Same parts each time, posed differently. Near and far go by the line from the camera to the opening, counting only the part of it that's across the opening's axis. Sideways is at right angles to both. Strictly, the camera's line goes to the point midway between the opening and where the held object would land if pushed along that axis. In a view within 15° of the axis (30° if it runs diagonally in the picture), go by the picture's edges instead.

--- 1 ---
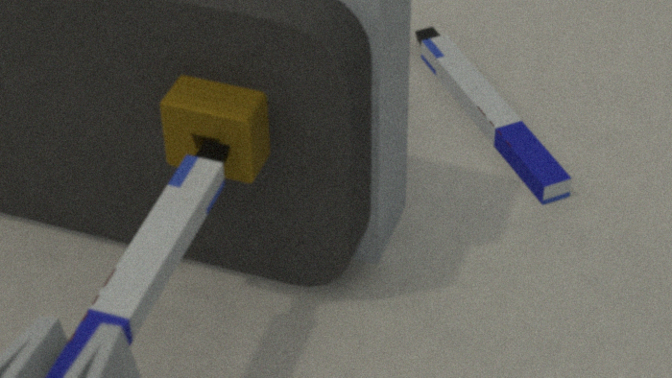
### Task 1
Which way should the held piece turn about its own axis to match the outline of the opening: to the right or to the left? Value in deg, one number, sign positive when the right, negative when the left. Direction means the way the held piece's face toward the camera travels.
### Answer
-1
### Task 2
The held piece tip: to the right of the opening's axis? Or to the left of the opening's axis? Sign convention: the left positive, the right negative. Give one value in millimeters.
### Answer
-2
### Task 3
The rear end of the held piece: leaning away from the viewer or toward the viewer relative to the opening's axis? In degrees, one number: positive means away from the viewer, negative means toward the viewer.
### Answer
1
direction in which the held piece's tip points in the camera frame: [0.31, -0.62, 0.72]
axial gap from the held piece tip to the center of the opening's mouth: 0 mm

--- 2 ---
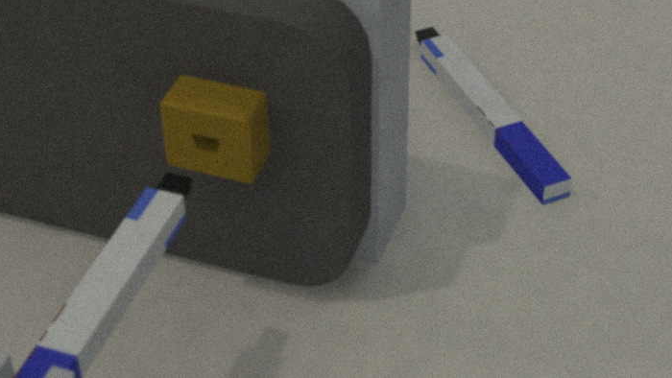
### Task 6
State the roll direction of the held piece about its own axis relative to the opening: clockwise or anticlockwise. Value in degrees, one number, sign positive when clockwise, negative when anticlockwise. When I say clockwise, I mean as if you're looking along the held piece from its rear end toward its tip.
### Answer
0
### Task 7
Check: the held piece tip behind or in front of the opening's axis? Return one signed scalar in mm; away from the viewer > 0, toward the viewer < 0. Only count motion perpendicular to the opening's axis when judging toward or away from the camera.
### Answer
0
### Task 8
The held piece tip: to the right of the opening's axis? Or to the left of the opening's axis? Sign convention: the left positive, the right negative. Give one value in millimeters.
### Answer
0
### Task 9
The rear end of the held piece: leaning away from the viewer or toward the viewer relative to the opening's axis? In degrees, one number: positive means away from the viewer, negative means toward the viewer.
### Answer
0
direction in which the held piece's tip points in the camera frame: [0.32, -0.59, 0.74]
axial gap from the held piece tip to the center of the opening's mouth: 9 mm

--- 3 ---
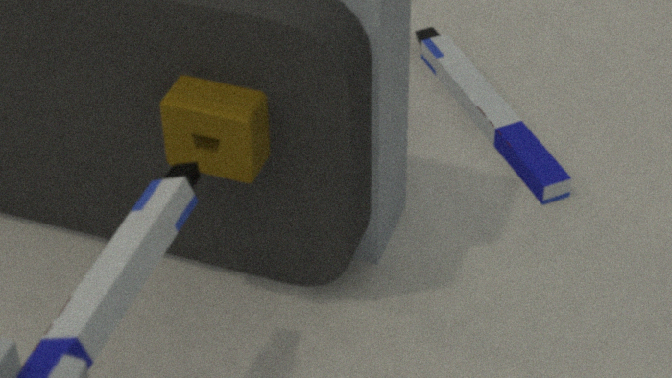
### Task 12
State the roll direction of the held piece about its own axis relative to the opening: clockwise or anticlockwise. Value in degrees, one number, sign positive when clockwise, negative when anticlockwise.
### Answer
-23
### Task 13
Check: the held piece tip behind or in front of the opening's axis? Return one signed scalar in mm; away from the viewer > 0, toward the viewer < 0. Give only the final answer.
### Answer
-3
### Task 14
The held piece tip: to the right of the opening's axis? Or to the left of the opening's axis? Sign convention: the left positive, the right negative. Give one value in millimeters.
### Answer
0
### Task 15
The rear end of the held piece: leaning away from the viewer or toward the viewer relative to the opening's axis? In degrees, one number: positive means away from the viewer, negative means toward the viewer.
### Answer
0
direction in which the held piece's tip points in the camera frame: [0.32, -0.59, 0.74]
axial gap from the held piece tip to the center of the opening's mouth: 9 mm

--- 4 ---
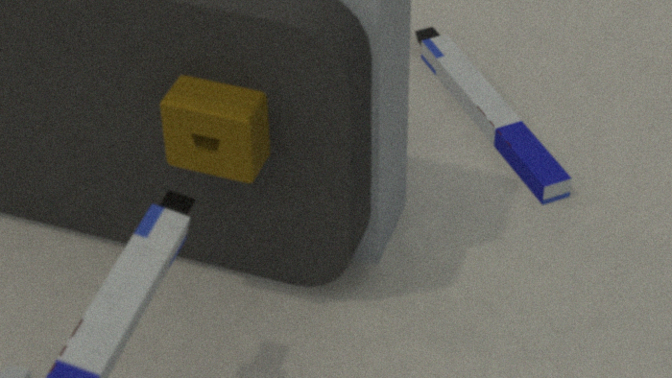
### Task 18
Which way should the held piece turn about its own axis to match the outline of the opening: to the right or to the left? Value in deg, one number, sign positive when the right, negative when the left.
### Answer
-12
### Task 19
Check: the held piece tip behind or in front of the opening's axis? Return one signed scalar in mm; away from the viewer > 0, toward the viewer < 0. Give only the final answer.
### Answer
1
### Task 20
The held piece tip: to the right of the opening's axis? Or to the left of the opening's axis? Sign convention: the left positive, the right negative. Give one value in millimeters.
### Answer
-2
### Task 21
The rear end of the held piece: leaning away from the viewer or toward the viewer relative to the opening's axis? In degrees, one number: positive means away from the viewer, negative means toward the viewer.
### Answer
-5
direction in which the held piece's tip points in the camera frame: [0.25, -0.56, 0.79]
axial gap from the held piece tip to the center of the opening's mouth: 11 mm

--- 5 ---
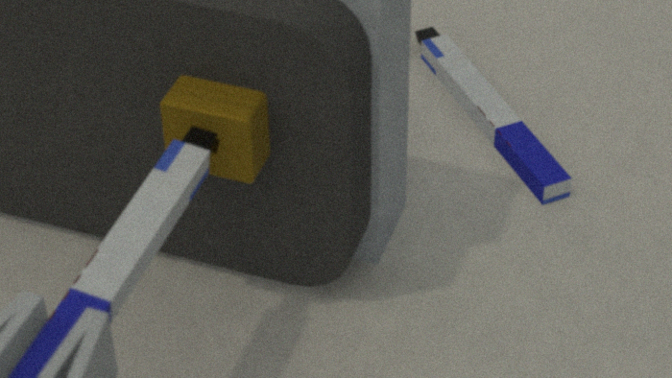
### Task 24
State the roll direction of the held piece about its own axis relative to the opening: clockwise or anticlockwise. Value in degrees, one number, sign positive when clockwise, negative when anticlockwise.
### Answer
7
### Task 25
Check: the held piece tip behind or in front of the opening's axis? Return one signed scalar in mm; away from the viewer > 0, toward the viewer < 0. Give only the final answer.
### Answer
-2
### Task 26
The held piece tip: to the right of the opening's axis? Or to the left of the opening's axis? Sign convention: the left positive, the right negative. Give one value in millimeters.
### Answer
1
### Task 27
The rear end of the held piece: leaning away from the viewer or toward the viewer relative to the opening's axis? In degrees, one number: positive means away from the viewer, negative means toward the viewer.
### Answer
1
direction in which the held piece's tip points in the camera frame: [0.32, -0.60, 0.73]
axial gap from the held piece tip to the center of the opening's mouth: 0 mm

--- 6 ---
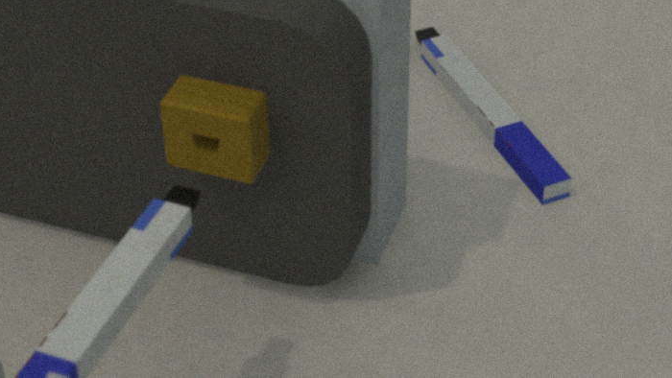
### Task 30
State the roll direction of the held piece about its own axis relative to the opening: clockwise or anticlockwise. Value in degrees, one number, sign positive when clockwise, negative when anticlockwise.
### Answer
0
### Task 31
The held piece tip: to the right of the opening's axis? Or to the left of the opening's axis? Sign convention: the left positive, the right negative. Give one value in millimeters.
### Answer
-2
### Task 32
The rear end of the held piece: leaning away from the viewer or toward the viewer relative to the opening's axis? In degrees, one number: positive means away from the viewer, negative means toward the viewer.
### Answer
-1
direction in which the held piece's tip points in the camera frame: [0.35, -0.56, 0.75]
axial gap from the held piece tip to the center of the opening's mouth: 10 mm
